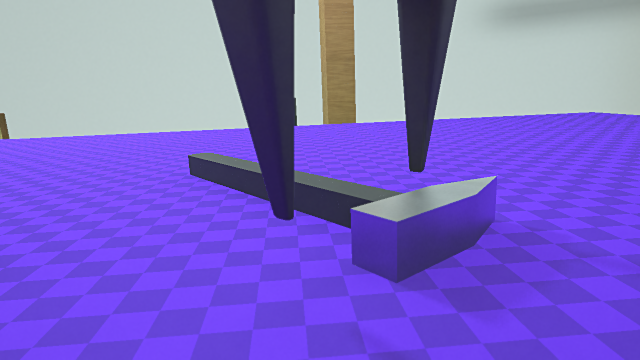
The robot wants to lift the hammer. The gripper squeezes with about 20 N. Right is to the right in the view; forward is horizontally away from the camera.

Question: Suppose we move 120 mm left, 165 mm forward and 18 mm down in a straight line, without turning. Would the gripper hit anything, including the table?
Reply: No
